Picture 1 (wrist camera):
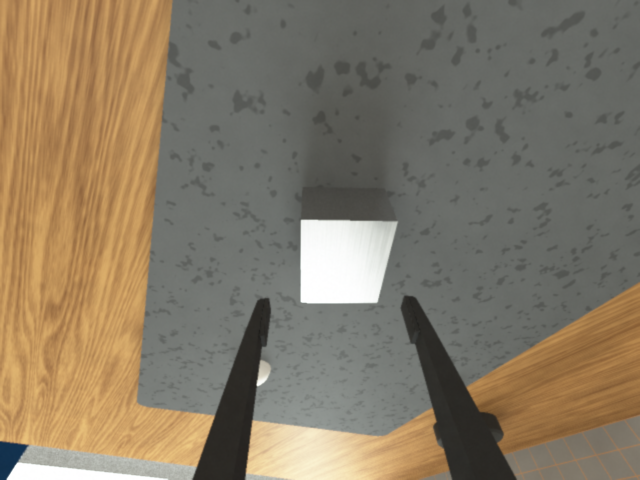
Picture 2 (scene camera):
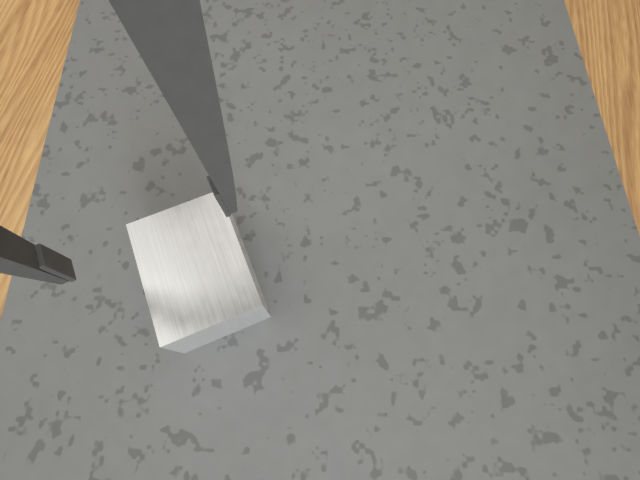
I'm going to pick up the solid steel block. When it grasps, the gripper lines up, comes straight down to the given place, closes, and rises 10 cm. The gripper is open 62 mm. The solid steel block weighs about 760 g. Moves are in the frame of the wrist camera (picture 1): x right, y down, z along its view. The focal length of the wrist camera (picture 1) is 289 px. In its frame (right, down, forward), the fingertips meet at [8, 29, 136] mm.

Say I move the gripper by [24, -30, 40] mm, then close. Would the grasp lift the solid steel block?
No
